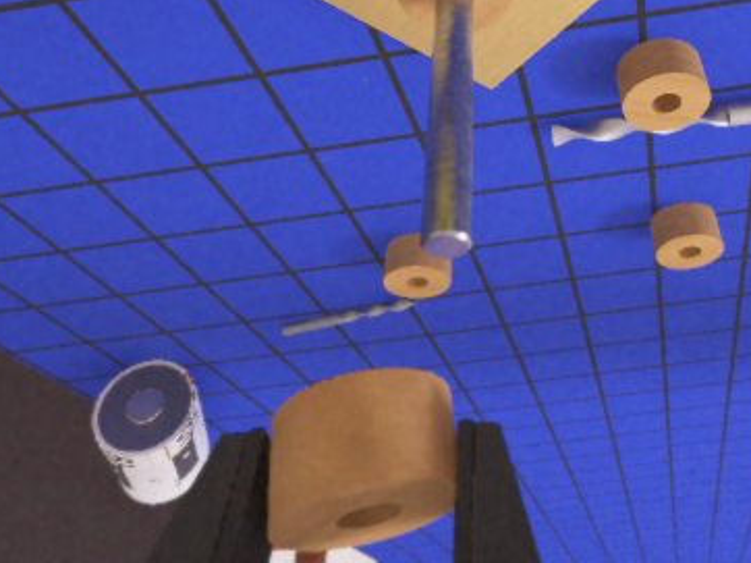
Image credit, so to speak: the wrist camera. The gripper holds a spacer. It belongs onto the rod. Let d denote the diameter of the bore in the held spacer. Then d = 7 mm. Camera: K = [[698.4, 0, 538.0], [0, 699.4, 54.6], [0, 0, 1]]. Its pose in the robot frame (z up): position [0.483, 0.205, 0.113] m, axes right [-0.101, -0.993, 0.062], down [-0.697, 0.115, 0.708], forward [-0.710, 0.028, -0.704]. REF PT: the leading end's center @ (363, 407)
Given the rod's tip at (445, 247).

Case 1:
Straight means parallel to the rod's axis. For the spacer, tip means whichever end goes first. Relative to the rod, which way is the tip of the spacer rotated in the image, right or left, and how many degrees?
Left, 10 degrees
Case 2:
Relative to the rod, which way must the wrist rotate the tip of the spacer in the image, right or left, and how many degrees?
Right, 10 degrees
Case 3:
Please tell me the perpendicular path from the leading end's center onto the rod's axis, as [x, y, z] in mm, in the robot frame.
[7.8, -10.7, 0.0]
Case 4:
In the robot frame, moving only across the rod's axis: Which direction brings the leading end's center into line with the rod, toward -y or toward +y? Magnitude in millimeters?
10.7 mm -y
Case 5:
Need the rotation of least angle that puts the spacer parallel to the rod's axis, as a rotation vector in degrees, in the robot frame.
[-10, 0, 0]
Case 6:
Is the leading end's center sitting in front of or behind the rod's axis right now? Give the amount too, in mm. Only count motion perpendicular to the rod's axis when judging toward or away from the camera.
10.4 mm behind
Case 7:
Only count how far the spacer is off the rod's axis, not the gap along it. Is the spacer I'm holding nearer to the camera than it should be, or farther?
It's farther than it should be.
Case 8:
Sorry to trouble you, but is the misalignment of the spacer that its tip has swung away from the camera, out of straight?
Yes
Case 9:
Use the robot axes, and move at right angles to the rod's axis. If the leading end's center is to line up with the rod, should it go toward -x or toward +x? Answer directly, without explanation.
+x
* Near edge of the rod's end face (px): (447, 235)
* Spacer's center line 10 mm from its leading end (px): (369, 504)
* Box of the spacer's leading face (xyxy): [271, 366, 449, 443]
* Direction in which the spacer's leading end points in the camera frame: [-0.24, -0.67, 0.70]
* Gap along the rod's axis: 14.9 mm
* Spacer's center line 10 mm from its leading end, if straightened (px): (352, 507)
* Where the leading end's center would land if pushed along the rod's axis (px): (376, 286)
